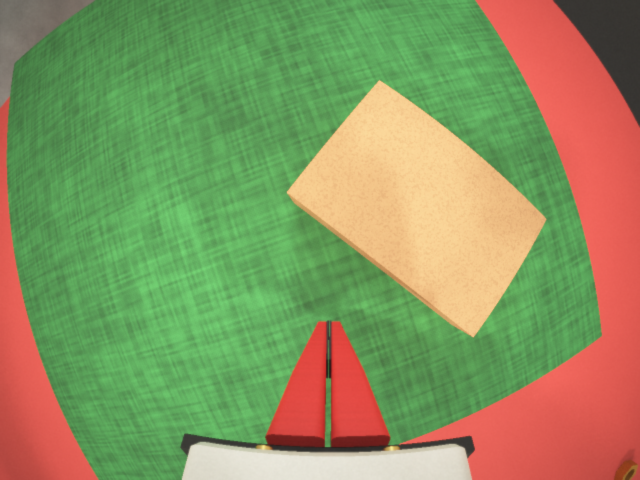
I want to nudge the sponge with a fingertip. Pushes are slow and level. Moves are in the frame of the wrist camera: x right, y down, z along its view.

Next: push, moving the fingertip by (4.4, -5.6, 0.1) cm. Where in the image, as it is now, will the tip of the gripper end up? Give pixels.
(431, 195)

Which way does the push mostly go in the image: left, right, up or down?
up

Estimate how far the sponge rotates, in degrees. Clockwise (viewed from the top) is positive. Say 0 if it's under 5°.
0

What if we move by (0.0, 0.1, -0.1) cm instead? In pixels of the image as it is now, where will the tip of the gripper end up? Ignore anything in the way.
(329, 334)
